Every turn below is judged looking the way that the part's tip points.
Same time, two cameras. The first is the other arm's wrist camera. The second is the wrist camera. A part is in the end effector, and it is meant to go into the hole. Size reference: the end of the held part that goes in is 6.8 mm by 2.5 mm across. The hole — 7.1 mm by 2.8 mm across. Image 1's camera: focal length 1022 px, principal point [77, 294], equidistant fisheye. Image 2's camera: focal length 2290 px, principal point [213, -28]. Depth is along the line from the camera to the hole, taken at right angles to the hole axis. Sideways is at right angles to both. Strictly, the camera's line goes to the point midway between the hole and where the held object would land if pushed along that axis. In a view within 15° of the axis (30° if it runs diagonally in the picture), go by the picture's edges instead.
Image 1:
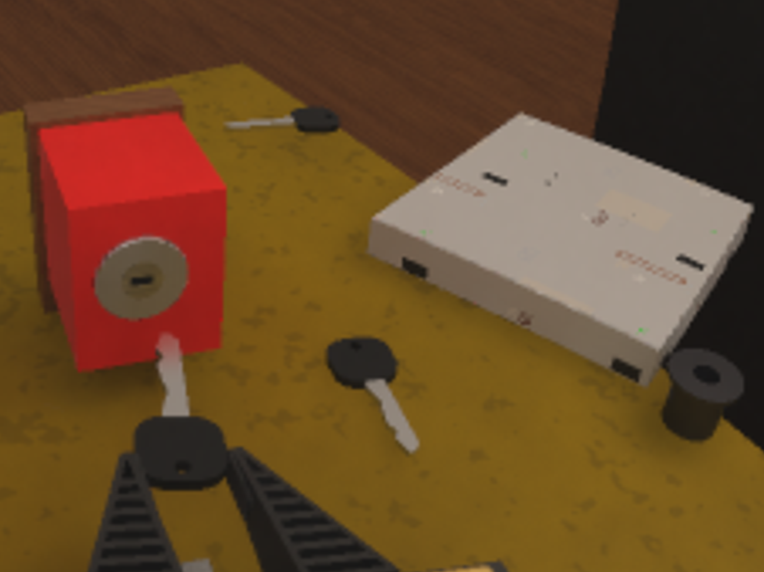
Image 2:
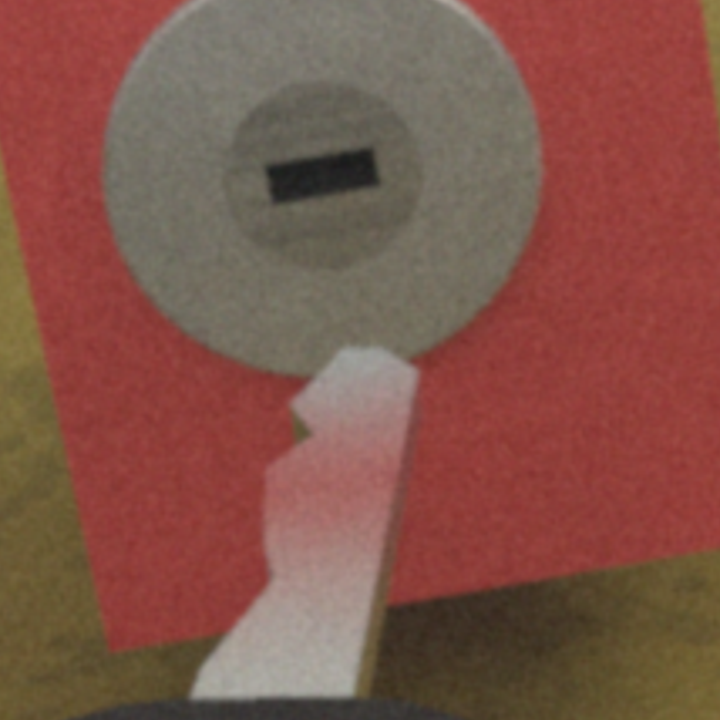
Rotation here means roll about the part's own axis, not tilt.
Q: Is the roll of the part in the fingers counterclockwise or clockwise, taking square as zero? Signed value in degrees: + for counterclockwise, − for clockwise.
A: 7
